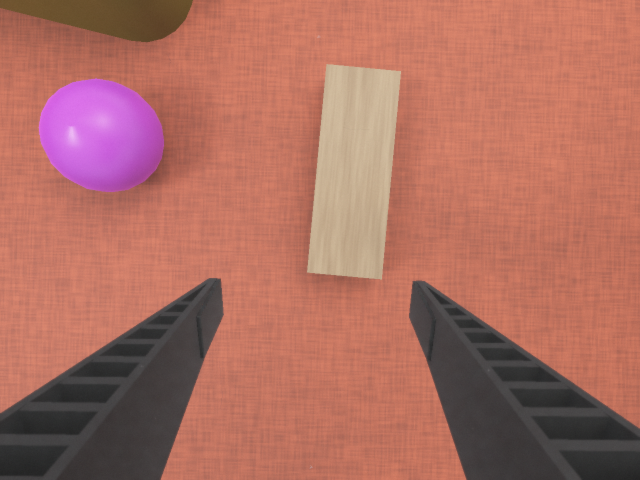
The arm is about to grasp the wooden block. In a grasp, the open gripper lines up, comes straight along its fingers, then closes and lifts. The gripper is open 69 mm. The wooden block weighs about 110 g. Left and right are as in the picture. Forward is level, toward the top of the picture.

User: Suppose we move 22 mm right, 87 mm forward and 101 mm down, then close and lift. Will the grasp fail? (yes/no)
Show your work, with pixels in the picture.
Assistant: Open fingertips: (297, 135) and (407, 136)
Their height above the table: 25 mm
Way in: clear.
The fingers overlap it by 8 mm from their tips.
Width at the pads: 46 mm
Once gripped, the pads press on it head-on.
Weight: about 110 g
Center of mass: (351, 175)
The pads can hold that.
Answer: no

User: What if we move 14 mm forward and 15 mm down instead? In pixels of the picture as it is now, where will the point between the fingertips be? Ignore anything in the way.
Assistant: (316, 258)

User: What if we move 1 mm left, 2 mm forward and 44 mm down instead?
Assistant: (314, 281)

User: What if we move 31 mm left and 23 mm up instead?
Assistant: (214, 309)

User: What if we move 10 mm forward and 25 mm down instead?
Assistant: (316, 265)

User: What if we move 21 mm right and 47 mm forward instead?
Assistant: (372, 170)

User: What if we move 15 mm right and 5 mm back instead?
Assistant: (358, 310)

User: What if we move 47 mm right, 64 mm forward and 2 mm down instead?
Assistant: (442, 125)

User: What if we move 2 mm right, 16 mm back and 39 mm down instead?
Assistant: (320, 320)
